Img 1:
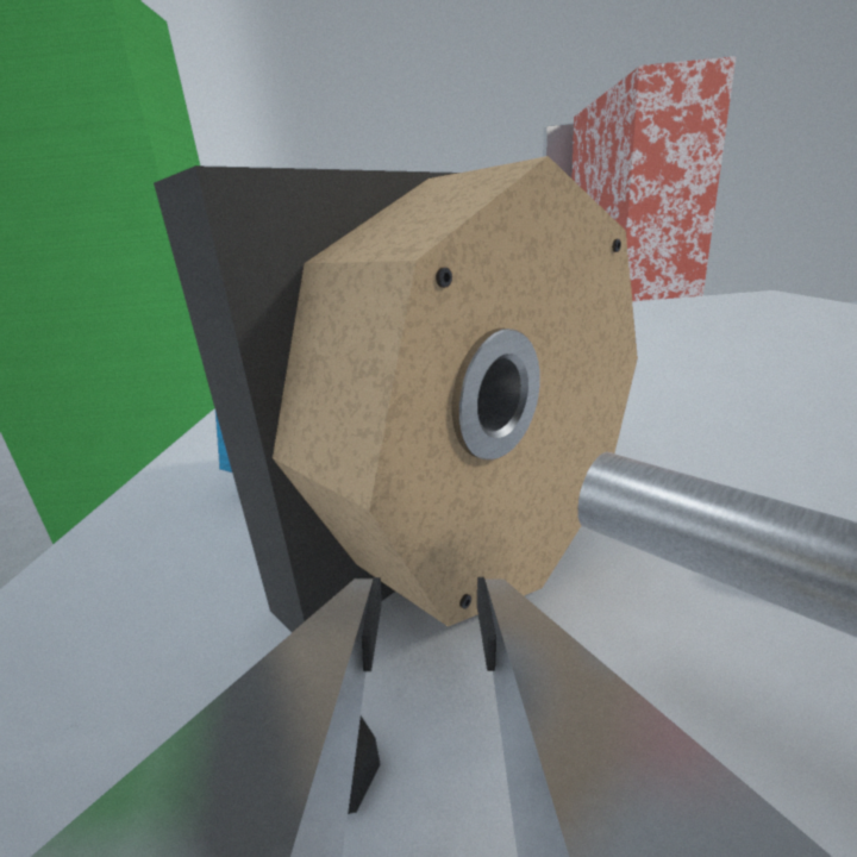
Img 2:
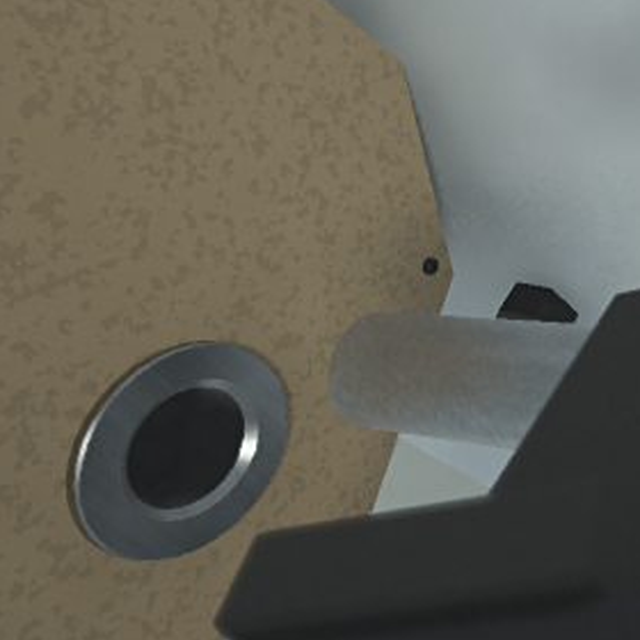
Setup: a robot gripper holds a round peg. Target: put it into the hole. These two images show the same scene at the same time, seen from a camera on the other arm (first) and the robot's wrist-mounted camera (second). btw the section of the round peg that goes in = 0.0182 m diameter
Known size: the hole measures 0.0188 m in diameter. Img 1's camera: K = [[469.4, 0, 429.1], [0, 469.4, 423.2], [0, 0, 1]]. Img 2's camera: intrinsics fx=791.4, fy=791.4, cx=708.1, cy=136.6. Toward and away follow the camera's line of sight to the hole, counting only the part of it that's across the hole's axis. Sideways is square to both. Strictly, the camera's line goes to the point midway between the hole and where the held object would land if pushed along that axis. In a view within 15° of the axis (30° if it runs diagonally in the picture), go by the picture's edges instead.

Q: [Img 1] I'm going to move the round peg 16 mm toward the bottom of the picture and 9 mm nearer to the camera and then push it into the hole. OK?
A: Not yet. That move goes the wrong way. Move the round peg 16 mm toward the top of the picture and 9 mm nearer to the camera. Then slide it straight in.
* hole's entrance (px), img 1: (504, 396)
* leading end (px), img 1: (597, 489)
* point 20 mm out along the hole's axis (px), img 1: (577, 412)
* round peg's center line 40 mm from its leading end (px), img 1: (816, 564)
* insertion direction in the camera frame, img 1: [-0.71, -0.21, 0.67]
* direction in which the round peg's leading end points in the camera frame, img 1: [-0.71, -0.23, 0.66]
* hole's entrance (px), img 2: (194, 448)
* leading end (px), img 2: (375, 367)
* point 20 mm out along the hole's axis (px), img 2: (276, 466)
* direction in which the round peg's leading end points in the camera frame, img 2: [-0.90, 0.05, 0.43]
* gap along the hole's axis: 25 mm
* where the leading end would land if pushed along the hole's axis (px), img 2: (273, 354)
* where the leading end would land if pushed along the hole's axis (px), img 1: (506, 460)
